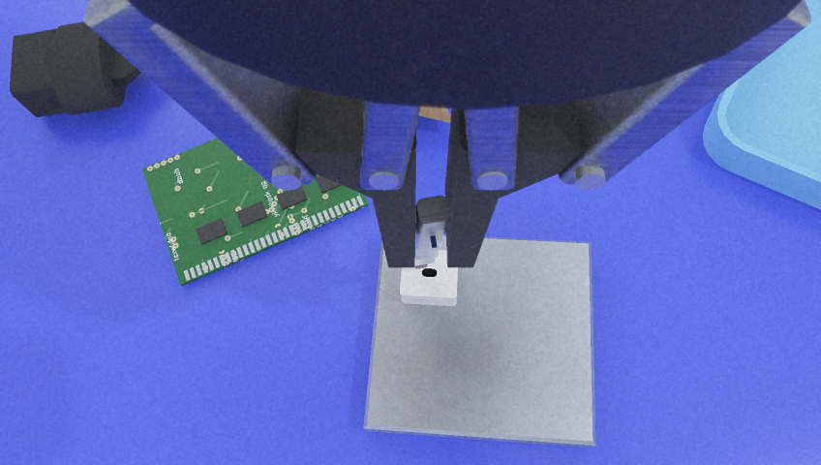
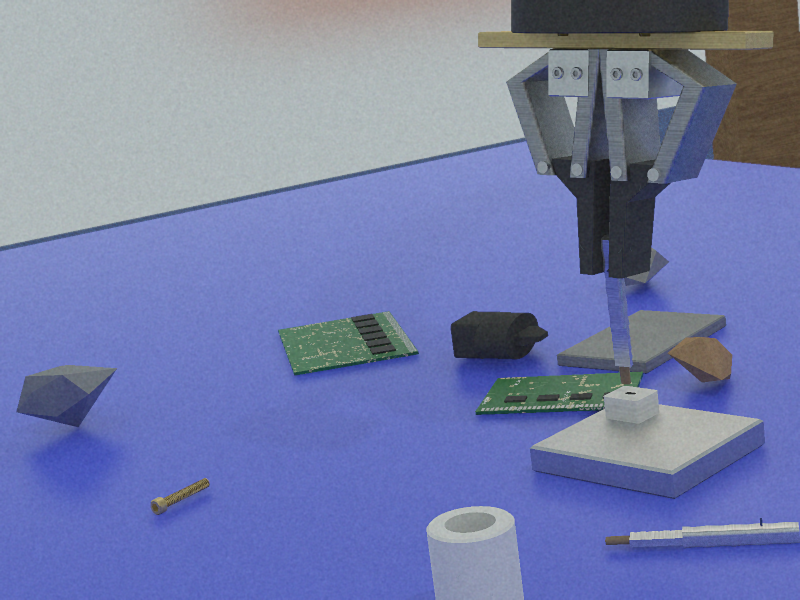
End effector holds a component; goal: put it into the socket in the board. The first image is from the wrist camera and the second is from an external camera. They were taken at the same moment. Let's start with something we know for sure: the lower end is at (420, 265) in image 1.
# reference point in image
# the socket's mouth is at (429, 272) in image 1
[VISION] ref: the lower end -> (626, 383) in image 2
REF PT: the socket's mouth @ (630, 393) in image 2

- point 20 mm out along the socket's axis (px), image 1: (426, 248)
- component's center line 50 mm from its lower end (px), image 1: (430, 222)
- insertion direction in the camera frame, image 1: [0.06, 0.37, 0.93]
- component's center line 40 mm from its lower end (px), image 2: (615, 288)
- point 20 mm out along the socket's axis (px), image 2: (625, 343)
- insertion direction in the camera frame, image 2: [0.13, 0.96, 0.23]
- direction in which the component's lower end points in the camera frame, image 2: [0.15, 0.91, 0.39]
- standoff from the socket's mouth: 3.4 mm
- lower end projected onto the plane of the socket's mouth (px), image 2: (626, 391)
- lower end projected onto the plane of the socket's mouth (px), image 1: (421, 269)
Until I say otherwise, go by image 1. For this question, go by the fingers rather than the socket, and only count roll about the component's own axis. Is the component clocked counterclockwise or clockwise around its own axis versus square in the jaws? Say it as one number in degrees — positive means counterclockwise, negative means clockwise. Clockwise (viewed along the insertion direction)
10
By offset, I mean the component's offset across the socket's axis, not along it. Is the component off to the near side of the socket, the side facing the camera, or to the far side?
far
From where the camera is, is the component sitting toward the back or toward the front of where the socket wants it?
back
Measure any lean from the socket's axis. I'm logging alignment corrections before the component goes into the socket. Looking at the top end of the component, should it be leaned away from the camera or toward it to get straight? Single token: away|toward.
away
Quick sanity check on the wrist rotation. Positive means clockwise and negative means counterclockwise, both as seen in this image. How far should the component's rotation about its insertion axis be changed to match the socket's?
14°
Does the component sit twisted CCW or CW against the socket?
It sits twisted 14° CCW.
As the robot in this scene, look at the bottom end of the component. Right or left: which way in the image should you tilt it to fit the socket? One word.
right
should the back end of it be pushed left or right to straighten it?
left
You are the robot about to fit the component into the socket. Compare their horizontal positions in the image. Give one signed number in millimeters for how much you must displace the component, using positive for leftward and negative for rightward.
-2.1 mm
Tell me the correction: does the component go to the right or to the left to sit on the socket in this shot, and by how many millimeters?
To the right, 2.1 millimeters
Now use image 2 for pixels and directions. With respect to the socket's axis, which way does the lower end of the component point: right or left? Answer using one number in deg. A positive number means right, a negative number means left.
0
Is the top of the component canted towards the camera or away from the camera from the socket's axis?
towards
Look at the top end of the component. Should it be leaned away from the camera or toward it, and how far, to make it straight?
Away from the camera, 10 degrees
